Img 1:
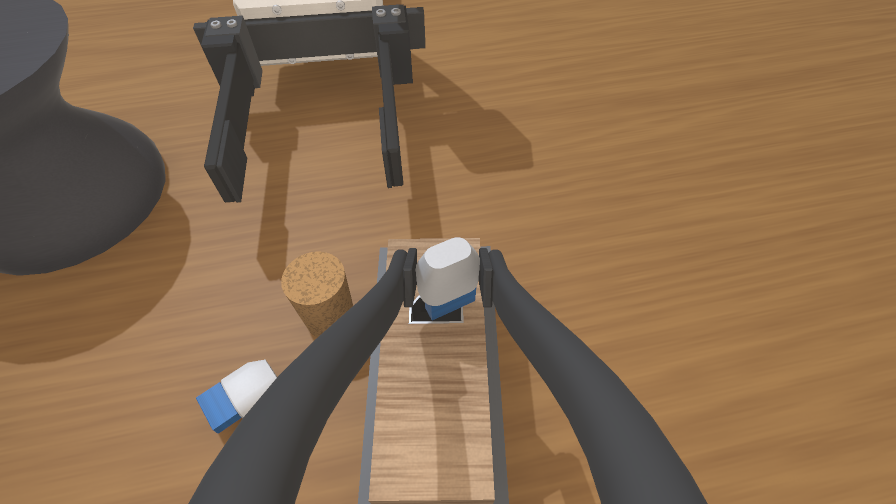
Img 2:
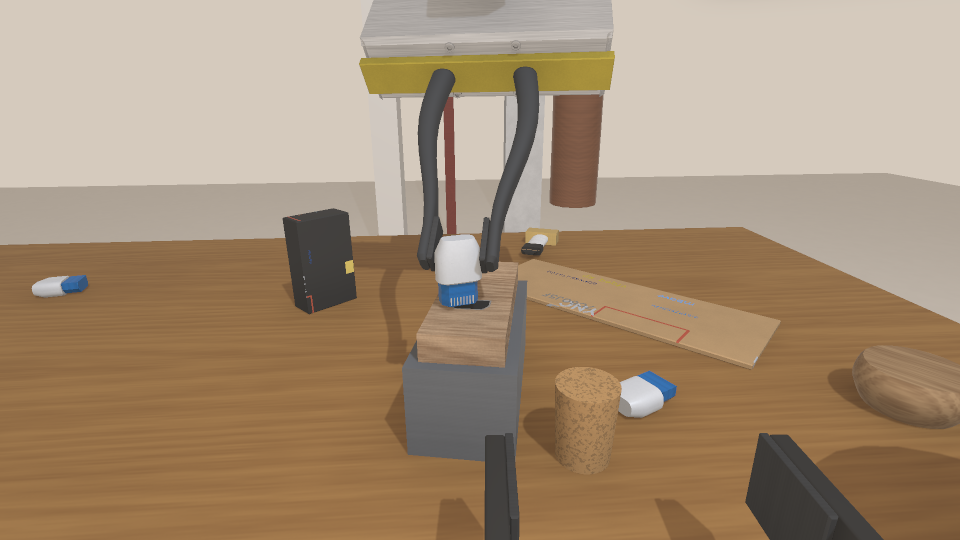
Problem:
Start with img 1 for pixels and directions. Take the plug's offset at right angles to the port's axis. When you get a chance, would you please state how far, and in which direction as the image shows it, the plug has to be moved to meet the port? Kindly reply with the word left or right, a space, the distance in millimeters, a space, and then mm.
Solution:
left 4.0 mm

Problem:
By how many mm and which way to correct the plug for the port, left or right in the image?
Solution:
4.0 mm left

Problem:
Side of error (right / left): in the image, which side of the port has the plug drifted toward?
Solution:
Right

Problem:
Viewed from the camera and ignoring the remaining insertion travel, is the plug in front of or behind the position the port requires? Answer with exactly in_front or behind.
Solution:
behind

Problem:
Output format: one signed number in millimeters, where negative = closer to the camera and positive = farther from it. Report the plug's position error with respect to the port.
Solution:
1.9

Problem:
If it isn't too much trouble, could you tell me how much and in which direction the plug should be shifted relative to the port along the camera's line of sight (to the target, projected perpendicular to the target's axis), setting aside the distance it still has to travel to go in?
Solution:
1.9 mm toward the camera

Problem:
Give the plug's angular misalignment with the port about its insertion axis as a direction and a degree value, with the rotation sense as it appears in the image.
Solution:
anticlockwise 26.3 deg
